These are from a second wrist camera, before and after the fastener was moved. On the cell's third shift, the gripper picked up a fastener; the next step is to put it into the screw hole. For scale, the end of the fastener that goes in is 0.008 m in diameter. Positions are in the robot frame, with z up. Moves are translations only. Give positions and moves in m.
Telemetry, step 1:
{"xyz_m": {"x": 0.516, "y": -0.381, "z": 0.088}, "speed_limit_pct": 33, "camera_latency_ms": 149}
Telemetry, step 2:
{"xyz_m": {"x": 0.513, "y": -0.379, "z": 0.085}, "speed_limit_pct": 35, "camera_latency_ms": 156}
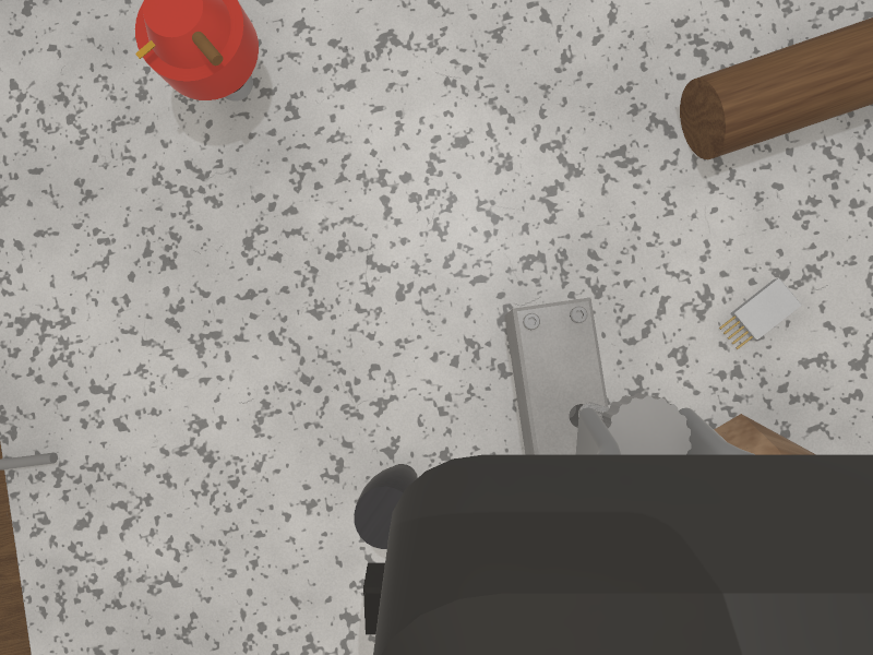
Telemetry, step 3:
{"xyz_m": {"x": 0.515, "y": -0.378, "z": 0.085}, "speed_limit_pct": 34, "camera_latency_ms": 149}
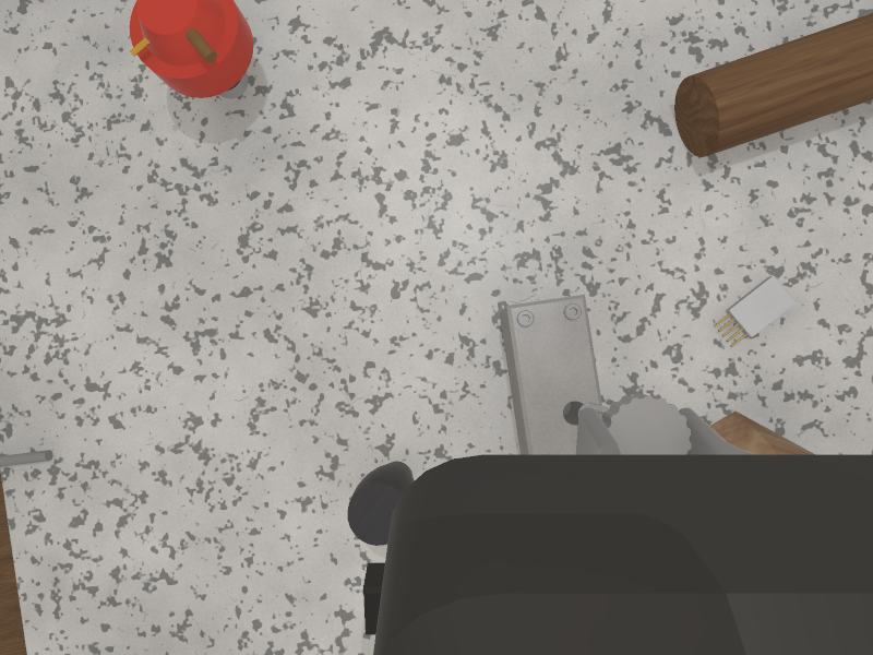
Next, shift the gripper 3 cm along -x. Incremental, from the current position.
{"x": -0.030, "y": 0.000, "z": 0.000}

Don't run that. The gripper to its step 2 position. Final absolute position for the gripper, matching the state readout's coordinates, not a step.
{"x": 0.513, "y": -0.379, "z": 0.085}

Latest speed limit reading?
34%
